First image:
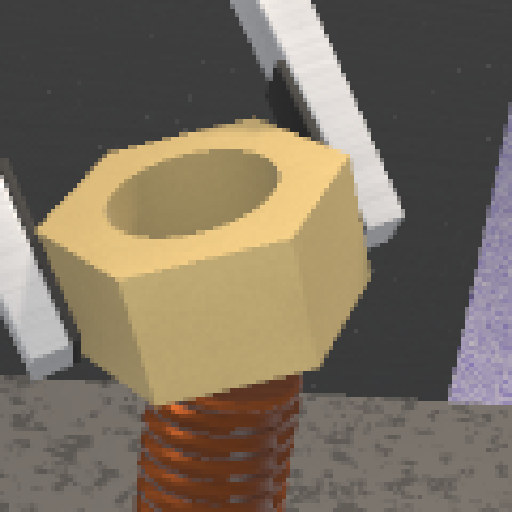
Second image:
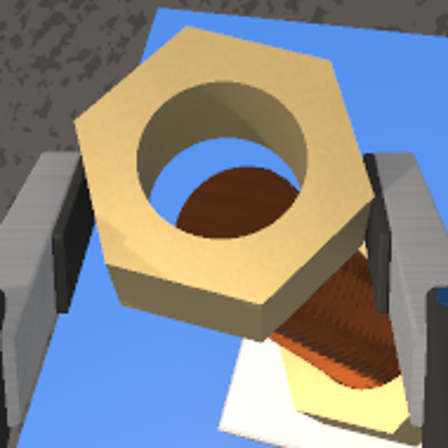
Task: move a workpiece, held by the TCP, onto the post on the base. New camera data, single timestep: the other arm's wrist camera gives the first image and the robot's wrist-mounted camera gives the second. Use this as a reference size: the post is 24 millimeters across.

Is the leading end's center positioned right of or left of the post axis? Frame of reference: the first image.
Left

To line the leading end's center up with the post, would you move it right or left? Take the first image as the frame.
Right

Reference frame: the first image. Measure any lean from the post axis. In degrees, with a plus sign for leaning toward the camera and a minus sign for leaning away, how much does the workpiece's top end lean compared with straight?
+10.2°

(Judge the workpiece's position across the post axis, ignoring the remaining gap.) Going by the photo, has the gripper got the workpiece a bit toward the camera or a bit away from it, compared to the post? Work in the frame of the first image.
A bit toward the camera, 1 mm.

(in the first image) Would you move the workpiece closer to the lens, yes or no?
No

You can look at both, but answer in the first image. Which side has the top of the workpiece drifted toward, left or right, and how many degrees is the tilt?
Left, 17.9°

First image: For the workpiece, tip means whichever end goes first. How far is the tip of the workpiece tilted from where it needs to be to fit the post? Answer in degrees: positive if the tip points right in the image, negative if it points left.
+17.9°
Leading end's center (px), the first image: (222,313)
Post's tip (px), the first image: (226,367)
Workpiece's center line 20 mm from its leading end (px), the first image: (192,193)
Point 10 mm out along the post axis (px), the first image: (234,306)
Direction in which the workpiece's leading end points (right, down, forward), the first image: [0.17, 0.76, 0.63]
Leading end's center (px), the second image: (226,208)
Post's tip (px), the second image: (235,231)
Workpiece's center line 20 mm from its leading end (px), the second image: (222,159)
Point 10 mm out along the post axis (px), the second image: (212,212)
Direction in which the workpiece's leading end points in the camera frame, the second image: [0.00, 0.43, 0.90]
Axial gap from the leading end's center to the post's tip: 9 mm
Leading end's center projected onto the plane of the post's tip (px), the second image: (247,226)
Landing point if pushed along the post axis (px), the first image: (215,370)

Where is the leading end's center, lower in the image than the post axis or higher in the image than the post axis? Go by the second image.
Higher
